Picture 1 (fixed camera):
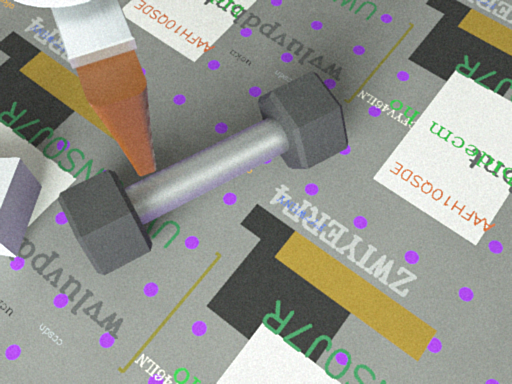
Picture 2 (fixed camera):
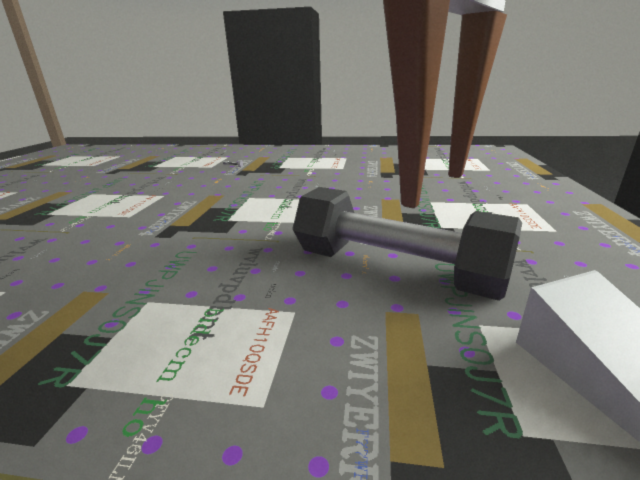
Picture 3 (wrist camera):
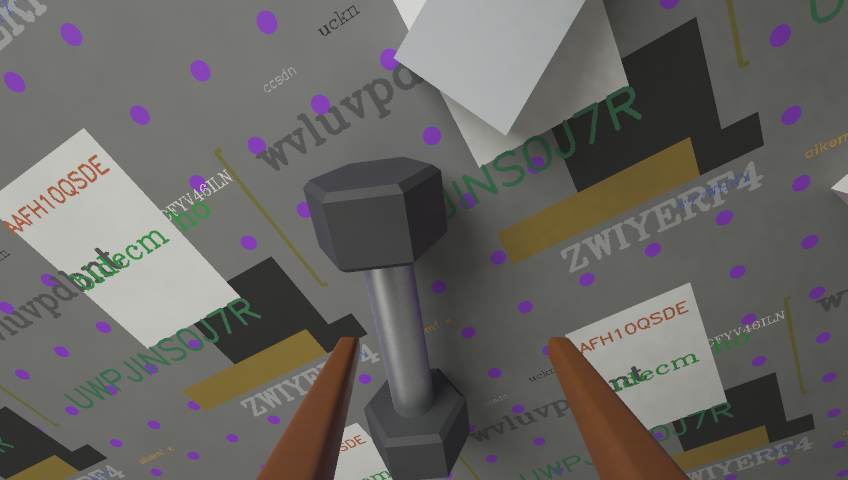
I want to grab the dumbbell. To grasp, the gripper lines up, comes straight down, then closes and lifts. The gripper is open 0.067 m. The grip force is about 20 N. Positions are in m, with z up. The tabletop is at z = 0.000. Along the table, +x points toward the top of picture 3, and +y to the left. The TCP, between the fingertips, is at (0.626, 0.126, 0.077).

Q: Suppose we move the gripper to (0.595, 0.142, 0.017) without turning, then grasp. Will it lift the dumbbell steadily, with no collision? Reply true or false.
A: true

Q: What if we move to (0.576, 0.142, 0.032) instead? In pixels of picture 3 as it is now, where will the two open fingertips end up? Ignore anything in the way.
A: (349, 362) and (477, 363)

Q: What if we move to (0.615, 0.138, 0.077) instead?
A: (329, 370) and (511, 370)
